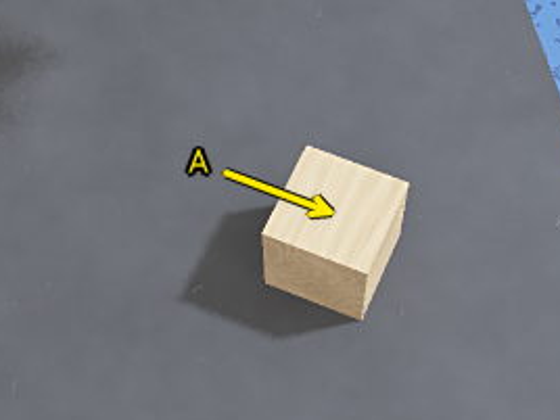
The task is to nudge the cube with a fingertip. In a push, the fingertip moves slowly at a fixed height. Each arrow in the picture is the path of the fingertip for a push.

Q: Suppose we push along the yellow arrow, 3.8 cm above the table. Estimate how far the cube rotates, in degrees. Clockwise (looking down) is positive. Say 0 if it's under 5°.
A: 15
